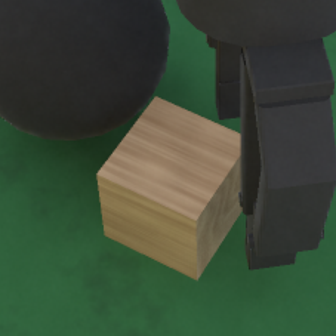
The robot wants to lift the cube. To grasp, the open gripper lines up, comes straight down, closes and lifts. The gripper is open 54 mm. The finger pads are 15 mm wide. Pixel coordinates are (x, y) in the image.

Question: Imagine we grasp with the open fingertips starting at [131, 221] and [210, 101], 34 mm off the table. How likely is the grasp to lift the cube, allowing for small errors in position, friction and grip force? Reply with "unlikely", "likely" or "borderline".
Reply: borderline
